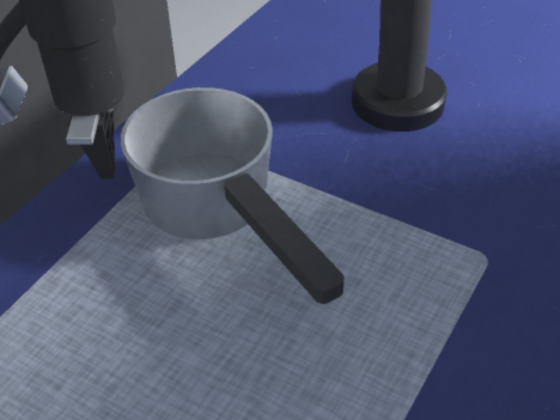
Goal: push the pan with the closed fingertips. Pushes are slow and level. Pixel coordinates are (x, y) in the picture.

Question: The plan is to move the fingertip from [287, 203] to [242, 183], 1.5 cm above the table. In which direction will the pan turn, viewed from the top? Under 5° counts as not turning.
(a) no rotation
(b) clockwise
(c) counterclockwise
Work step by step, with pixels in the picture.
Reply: In the picture, it goes mostly left.
The center of mass is at [206, 176]. Projected to the push's height, it's at [207, 188].
The push's line passes above the center of mass.
Pushing left, above the center of mass, turns it counterclockwise.
Answer: c
